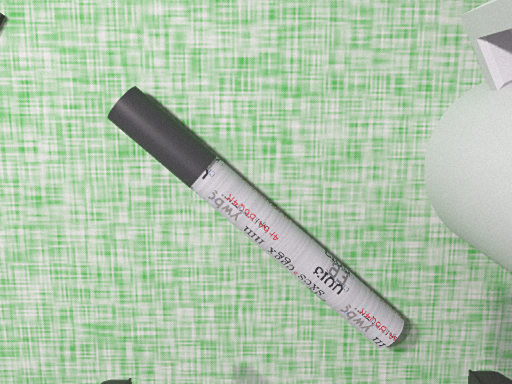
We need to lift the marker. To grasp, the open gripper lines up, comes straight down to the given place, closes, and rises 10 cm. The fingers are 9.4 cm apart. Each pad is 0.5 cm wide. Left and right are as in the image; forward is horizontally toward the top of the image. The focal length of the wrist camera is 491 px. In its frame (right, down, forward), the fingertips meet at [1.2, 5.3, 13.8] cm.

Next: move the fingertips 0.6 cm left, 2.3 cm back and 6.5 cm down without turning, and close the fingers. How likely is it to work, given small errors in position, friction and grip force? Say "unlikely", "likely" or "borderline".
unlikely

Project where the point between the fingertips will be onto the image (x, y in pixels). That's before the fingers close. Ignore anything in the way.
[270, 344]
